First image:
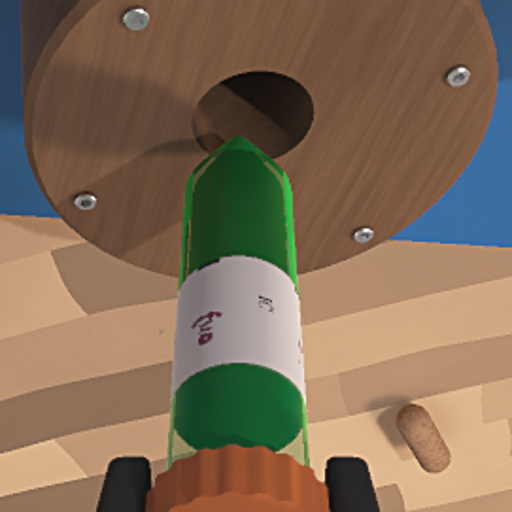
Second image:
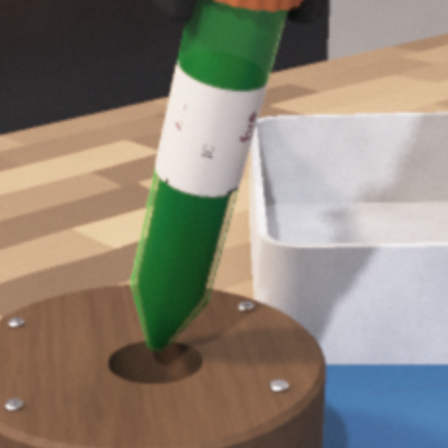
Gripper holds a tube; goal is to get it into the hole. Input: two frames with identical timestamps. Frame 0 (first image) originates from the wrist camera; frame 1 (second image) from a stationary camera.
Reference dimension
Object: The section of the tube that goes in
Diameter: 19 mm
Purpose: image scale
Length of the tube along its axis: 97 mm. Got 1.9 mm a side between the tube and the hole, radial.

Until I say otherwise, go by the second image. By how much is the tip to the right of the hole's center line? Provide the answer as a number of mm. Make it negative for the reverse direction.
+0.5

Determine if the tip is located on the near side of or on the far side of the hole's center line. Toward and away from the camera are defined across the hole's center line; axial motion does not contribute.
Far side

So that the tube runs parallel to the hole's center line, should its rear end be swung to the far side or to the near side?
Far side

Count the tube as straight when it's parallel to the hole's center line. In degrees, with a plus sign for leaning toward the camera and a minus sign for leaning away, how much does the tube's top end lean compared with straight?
+11°

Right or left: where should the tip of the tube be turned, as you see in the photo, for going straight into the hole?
right

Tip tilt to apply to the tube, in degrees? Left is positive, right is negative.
-12°
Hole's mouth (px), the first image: [253, 119]
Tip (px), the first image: [238, 147]
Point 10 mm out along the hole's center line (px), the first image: [260, 158]
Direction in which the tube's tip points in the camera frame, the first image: [0.00, -0.68, 0.73]
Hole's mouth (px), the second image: [155, 361]
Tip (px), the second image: [156, 346]
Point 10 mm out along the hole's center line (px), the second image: [154, 323]
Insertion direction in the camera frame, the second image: [0.05, 0.89, 0.46]
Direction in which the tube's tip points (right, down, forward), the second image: [-0.15, 0.78, 0.61]
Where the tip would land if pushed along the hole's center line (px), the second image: [156, 349]
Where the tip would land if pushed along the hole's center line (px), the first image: [237, 144]
